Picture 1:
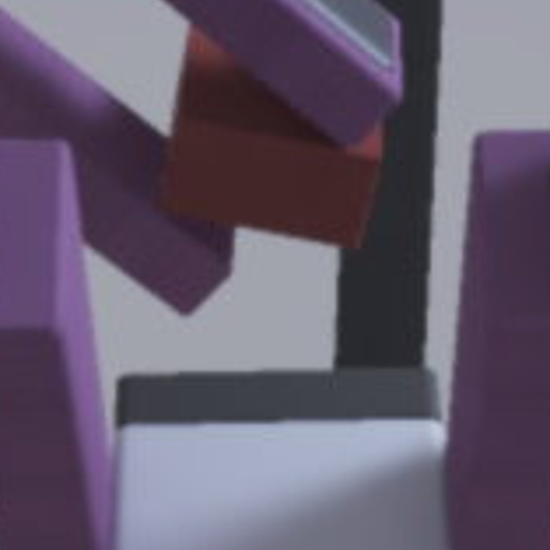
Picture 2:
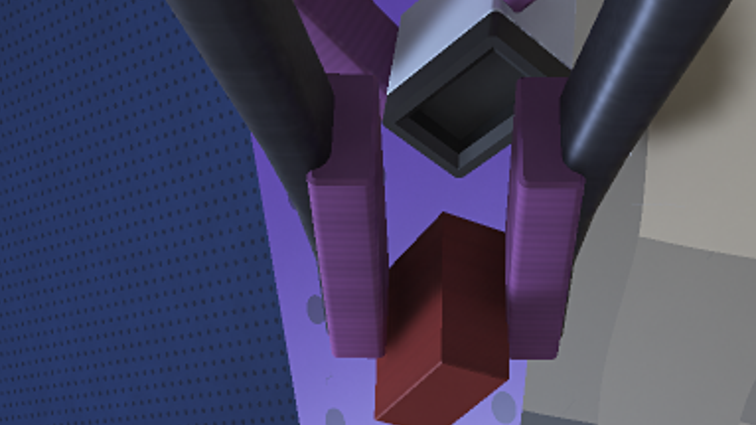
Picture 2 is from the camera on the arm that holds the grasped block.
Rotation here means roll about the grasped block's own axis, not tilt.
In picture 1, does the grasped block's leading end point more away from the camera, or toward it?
toward
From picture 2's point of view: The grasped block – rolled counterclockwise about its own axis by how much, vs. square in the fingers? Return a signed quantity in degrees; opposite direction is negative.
-28.6
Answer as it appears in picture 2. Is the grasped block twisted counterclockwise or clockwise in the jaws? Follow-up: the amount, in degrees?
28.6° clockwise
